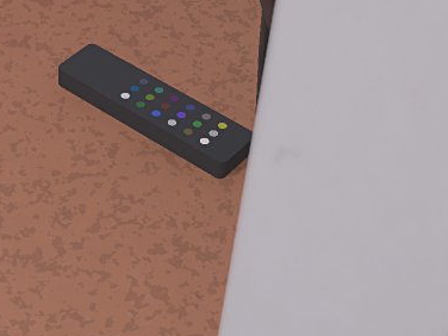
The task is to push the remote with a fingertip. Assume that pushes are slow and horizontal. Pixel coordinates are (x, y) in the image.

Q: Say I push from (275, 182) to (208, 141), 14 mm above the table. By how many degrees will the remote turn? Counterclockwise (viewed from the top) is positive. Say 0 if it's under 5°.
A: 0
